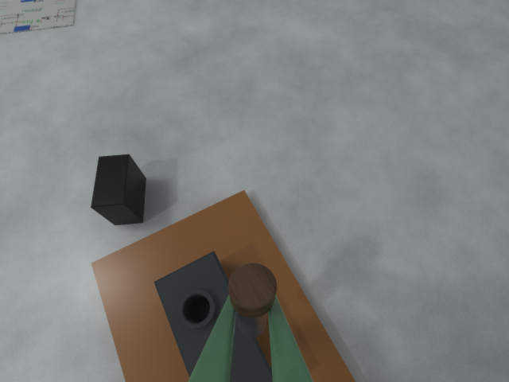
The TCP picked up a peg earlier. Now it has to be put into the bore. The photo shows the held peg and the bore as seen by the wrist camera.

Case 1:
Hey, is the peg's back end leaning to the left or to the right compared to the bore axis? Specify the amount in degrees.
0 degrees

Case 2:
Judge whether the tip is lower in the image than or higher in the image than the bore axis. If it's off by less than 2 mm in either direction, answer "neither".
Lower

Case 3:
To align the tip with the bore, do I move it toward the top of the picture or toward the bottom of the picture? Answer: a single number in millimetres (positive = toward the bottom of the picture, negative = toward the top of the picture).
-6.7

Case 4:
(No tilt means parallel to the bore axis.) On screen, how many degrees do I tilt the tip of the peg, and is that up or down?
18°, up
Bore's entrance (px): (196, 308)
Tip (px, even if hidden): (252, 323)
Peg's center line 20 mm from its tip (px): (252, 306)
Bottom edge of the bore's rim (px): (195, 323)
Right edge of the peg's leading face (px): (263, 323)
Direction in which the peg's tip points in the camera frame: [-0.01, 0.69, 0.73]
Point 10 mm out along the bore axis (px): (192, 307)
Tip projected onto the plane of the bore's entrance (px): (251, 323)
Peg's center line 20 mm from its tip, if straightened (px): (252, 323)
